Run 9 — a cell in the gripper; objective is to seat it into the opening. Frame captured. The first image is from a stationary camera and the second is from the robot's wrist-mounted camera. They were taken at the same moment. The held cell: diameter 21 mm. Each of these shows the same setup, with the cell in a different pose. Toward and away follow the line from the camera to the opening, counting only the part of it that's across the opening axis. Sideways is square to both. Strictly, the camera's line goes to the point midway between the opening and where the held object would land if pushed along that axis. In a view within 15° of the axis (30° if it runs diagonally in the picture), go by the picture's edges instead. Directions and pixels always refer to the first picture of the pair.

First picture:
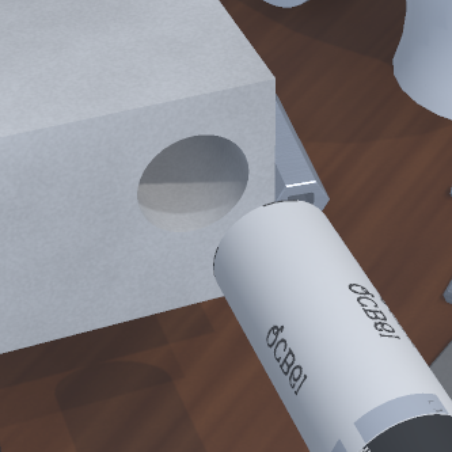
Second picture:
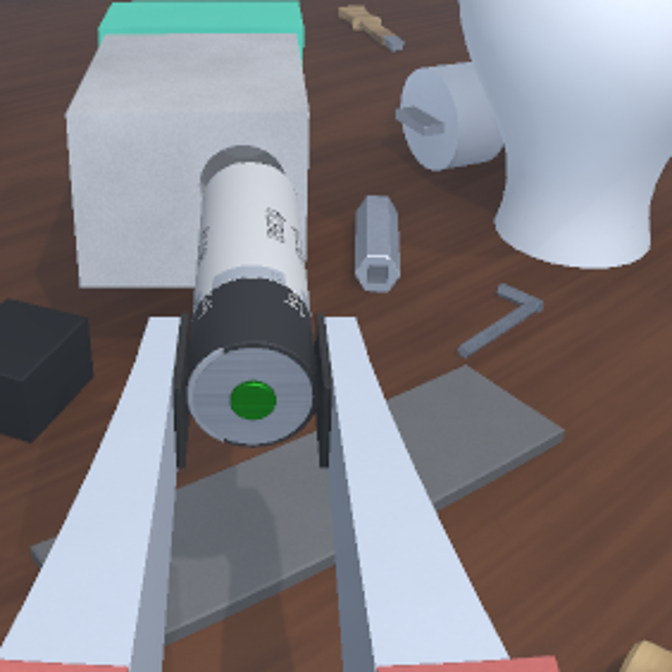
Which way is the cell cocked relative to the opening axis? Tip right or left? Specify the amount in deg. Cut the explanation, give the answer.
0 degrees
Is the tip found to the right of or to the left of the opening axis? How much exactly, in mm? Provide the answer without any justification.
5.9 mm right
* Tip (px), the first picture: [272, 250]
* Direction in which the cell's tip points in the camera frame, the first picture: [-0.37, -0.54, 0.76]

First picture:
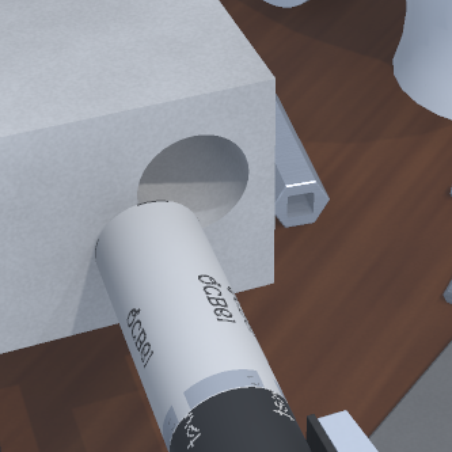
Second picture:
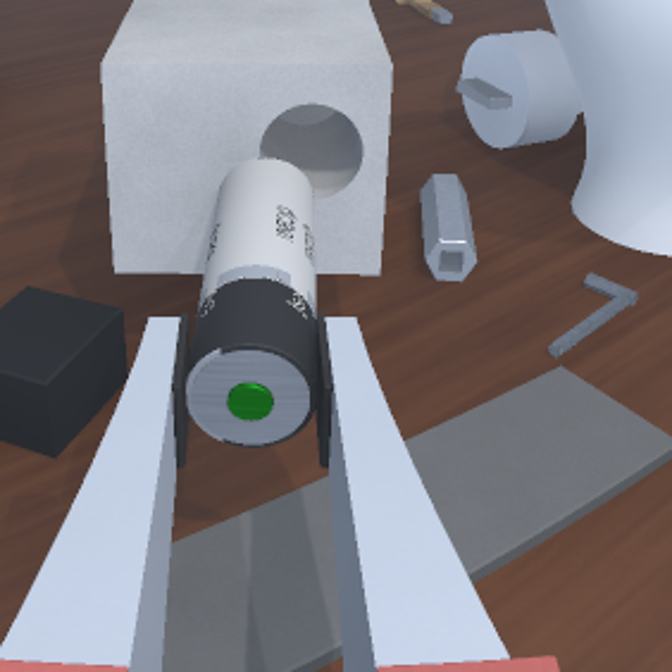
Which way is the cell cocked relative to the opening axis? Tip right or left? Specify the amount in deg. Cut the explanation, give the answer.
2 degrees right
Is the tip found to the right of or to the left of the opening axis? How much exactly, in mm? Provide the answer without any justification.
12.8 mm left
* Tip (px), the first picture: [148, 243]
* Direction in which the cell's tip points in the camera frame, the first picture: [-0.33, -0.55, 0.77]

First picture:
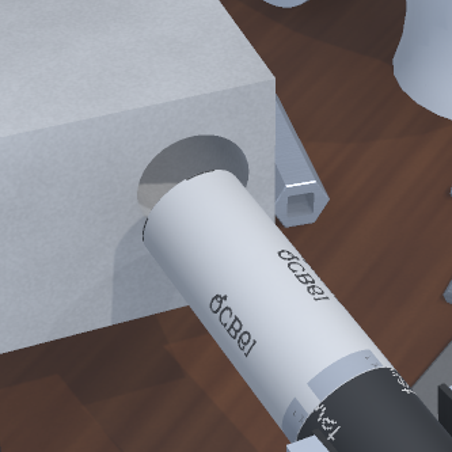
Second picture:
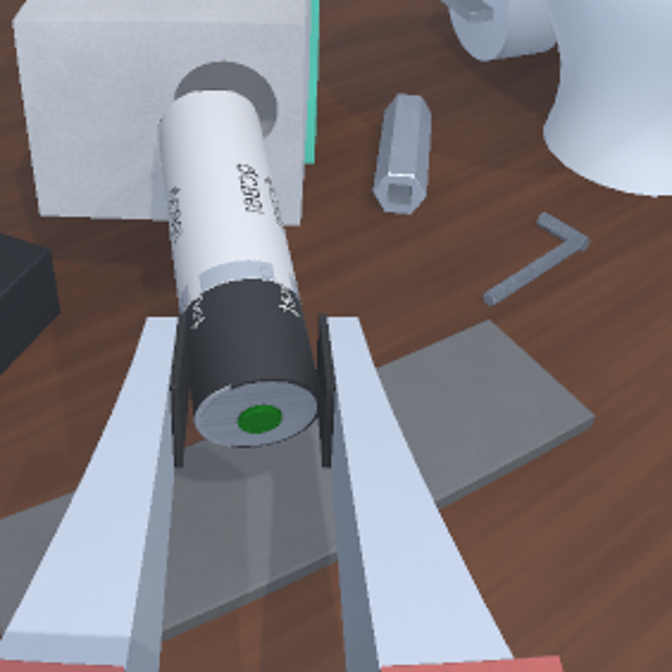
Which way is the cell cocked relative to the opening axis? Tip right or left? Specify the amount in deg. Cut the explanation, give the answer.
7 degrees left
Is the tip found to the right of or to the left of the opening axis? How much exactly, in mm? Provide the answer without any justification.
3.0 mm left
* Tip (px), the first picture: [190, 211]
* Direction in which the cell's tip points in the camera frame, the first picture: [-0.55, -0.62, 0.56]

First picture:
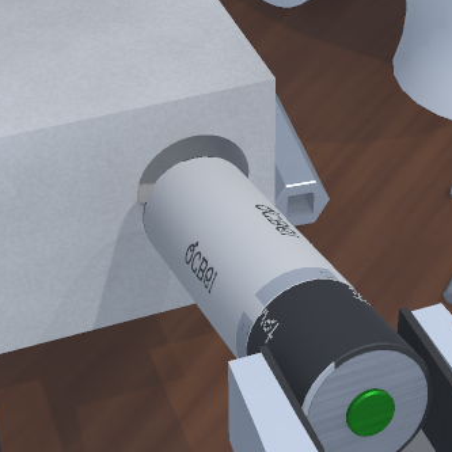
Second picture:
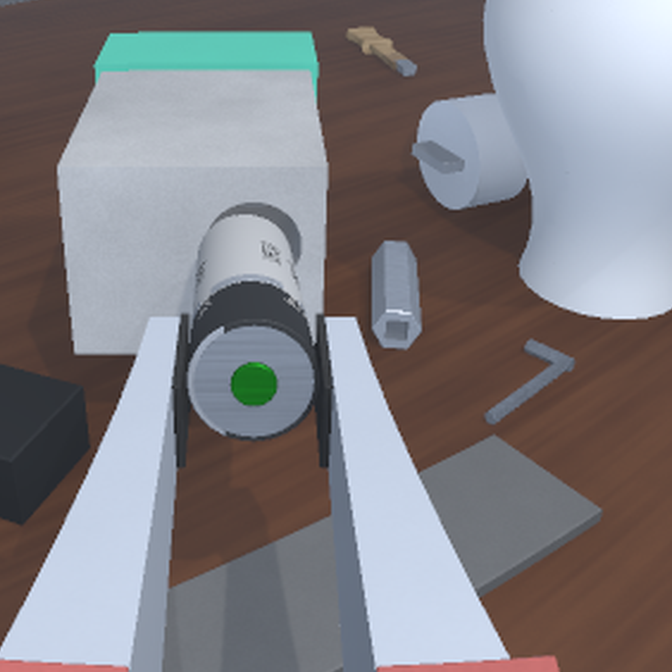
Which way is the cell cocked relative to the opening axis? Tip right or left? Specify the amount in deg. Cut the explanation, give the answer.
6 degrees left
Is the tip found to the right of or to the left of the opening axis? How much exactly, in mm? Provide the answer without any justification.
1.7 mm left
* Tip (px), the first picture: [197, 208]
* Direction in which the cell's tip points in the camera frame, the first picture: [-0.38, -0.35, 0.86]
